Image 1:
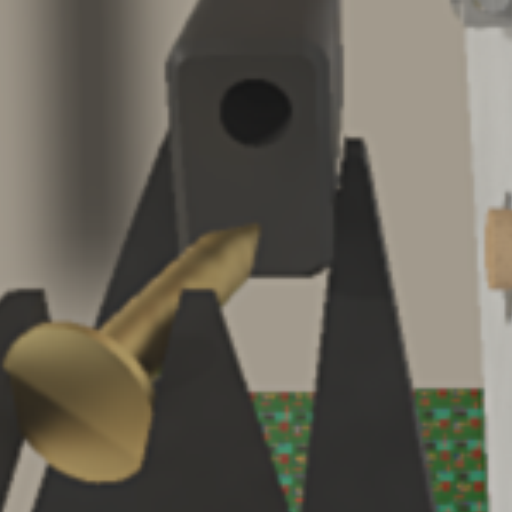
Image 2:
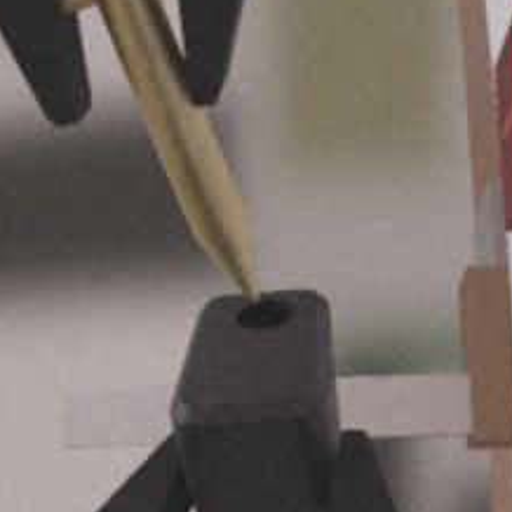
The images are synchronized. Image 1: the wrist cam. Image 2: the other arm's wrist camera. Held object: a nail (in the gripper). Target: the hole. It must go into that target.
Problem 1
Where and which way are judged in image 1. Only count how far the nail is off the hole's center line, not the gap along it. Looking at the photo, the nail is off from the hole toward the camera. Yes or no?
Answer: No
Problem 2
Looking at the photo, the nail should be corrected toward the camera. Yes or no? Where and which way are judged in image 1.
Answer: Yes
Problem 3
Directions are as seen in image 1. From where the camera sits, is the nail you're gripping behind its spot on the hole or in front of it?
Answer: Behind
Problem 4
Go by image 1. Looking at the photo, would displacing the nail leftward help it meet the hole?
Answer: Yes
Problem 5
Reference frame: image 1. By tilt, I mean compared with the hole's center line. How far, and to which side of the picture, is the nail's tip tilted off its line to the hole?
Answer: 17° to the right
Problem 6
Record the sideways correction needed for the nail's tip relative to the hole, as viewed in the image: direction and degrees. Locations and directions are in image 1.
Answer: Left, 17°
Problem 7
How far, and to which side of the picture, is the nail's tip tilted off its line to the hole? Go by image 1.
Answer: 17° to the right
